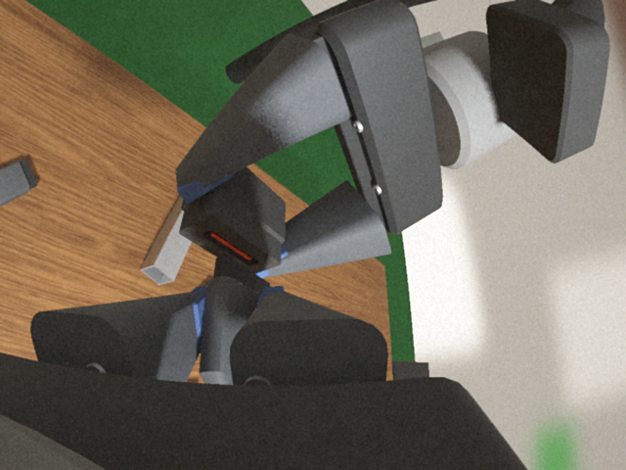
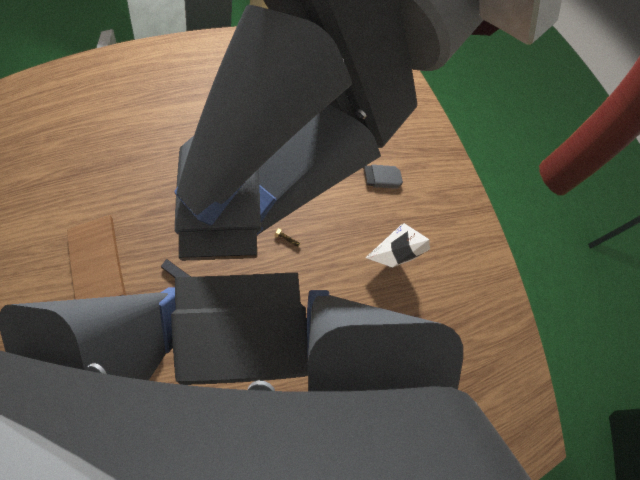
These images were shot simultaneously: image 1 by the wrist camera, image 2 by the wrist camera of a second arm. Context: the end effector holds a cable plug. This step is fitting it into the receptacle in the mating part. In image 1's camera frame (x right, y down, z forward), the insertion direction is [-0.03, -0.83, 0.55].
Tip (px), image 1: (244,271)
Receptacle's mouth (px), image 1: (232,249)
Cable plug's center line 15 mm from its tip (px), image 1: (242,306)
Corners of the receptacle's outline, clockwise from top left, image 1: (200,235), (211,229), (260,262), (249,266)
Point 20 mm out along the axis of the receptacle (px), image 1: (227,294)
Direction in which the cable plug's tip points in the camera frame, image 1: [-0.04, -0.82, 0.56]
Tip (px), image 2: (218,258)
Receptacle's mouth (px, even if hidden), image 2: (236,279)
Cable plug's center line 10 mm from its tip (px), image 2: (217,231)
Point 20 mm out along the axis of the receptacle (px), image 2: (234,226)
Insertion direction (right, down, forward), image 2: [0.09, 0.97, -0.24]
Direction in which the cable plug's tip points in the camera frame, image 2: [0.08, 0.97, -0.22]
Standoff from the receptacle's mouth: 7.8 mm
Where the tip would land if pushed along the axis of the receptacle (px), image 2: (218,279)
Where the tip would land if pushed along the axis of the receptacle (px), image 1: (245,255)
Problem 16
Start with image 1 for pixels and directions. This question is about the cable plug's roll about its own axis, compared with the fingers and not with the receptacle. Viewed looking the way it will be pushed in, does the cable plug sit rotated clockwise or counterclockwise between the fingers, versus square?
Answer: counterclockwise
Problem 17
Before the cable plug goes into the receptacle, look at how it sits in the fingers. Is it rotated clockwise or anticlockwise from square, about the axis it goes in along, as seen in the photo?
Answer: It's rotated anticlockwise from square.
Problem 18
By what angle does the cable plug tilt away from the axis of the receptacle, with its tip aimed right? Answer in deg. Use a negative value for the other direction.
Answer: -1
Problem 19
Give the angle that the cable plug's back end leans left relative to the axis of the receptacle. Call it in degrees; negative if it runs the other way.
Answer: -1
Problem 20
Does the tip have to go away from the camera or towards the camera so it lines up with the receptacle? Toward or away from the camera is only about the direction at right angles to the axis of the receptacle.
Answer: Towards
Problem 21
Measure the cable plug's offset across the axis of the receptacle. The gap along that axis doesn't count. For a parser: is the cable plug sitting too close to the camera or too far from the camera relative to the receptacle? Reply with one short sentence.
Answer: It is too far from the camera.
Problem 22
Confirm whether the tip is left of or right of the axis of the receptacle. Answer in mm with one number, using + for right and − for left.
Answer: 5.8
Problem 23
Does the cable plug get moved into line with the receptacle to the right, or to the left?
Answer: left
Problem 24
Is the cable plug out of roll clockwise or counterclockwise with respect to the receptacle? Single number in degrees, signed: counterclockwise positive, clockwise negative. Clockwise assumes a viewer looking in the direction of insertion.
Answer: -1
